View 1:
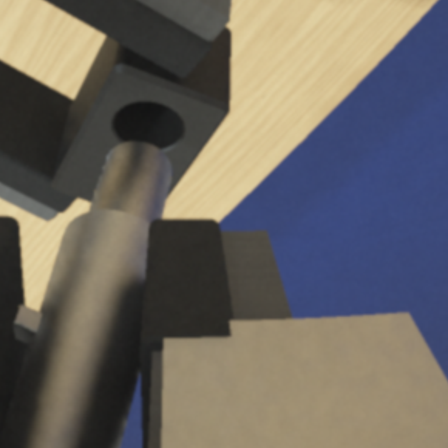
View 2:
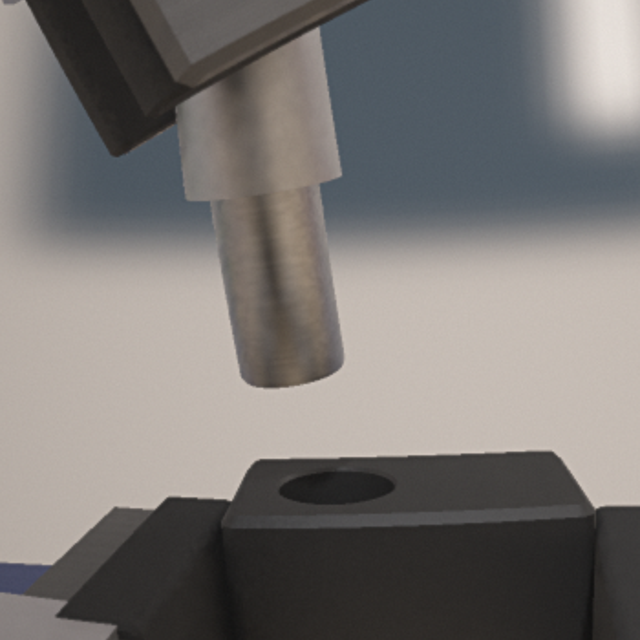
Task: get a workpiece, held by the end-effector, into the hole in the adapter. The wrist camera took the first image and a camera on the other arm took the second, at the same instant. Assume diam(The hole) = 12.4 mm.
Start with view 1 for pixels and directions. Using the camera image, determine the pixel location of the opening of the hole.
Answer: (148, 128)
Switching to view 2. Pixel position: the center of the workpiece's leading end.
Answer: (293, 370)
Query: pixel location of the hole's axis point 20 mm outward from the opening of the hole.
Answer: (328, 297)
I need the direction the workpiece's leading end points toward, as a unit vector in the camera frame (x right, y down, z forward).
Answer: [0.10, 0.96, 0.24]
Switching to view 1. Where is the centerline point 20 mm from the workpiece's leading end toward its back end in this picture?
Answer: (114, 254)
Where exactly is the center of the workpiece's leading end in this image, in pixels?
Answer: (139, 166)
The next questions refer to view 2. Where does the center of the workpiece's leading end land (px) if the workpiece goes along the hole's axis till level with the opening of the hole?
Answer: (300, 490)
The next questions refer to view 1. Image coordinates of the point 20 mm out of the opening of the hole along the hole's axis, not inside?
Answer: (136, 217)
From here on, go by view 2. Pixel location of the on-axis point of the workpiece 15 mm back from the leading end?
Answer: (269, 225)
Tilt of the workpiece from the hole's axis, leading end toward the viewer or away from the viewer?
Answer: Away
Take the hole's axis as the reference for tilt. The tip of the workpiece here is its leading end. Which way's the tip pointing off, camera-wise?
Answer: Away from the camera.
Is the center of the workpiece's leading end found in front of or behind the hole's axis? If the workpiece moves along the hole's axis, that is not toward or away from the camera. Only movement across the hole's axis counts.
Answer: In front
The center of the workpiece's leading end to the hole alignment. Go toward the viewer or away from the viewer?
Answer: Away
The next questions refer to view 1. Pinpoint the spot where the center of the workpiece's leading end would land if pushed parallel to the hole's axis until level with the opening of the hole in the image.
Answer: (146, 111)
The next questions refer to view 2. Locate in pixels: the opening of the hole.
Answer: (336, 484)
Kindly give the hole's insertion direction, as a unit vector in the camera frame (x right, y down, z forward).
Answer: [0.01, 0.99, 0.10]
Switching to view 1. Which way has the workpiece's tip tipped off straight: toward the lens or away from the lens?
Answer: Away from the lens, by 8°.
